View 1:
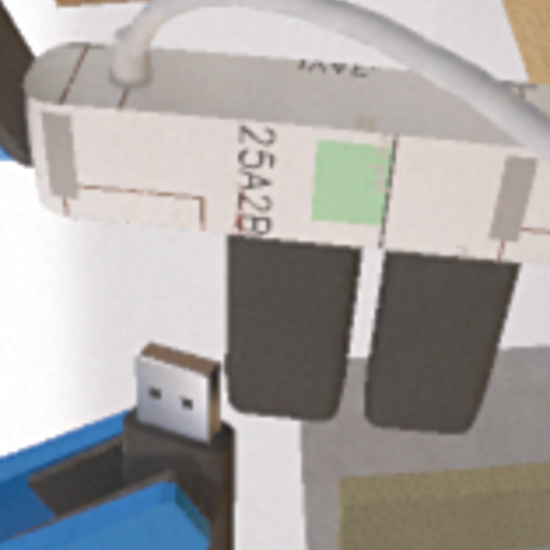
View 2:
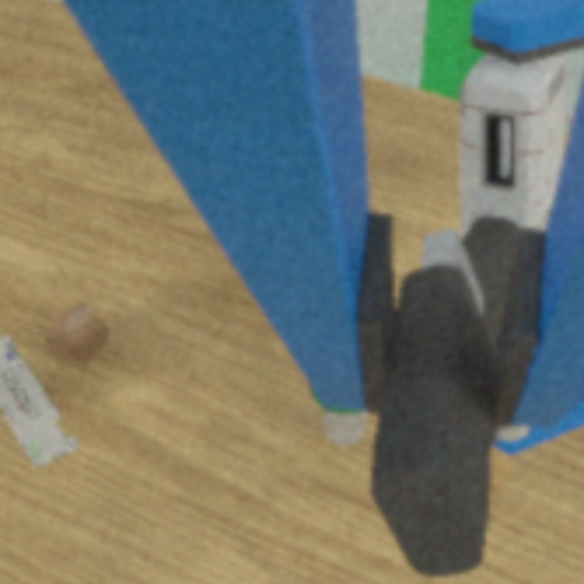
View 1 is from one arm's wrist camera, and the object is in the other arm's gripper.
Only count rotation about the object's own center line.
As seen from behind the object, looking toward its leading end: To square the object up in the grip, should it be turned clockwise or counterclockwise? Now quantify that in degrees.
clockwise, 24°

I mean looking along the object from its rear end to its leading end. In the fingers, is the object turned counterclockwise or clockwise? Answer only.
counterclockwise

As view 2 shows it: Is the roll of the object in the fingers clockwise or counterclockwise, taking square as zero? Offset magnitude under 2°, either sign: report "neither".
counterclockwise
